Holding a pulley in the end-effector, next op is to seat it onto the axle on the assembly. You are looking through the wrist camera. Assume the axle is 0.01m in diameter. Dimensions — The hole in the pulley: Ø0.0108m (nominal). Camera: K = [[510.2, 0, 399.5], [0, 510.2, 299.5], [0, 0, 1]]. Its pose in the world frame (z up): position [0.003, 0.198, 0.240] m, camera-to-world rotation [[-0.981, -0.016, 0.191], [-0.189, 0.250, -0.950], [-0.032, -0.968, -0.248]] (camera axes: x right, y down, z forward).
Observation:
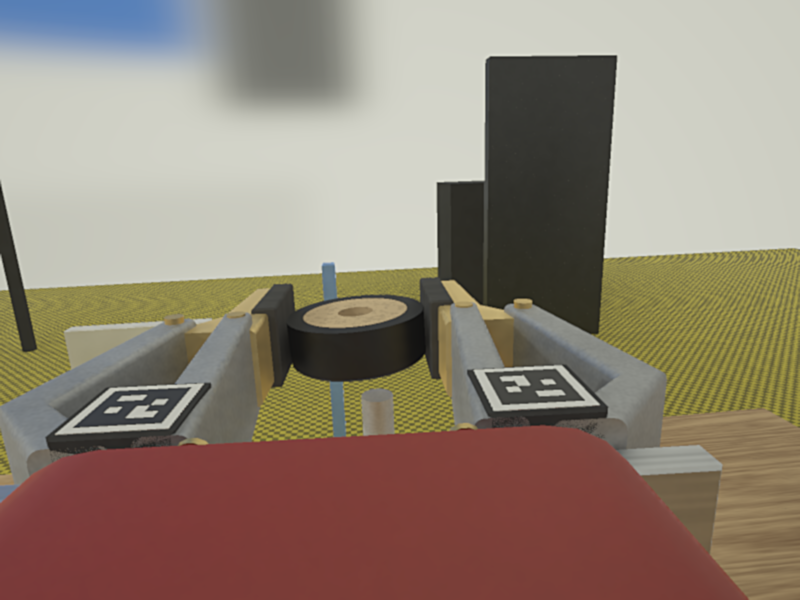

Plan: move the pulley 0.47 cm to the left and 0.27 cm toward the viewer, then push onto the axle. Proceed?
Not yet. That move goes the wrong way. Swing the pulley's top 3 deg to the right, pivoting on its bottom. Move the pulley 0.47 cm to the right and 0.27 cm toward the viewer. Then push it straight on.

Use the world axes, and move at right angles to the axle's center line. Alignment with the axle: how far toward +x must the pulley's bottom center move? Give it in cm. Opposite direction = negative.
-0.53

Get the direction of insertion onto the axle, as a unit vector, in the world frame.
[0.00, 0.00, -1.00]

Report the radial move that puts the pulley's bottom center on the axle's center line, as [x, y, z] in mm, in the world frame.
[-5.3, 1.4, 0.0]
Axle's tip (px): [377, 395]
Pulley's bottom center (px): [360, 355]
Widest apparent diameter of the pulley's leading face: 134 px
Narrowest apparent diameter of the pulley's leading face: 47 px
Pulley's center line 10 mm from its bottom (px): [356, 325]
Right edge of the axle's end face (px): [392, 394]
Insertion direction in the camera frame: [0.03, 0.97, 0.25]
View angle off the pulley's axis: 70 deg
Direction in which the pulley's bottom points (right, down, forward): [0.08, 0.97, 0.25]
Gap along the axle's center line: 1.25 cm
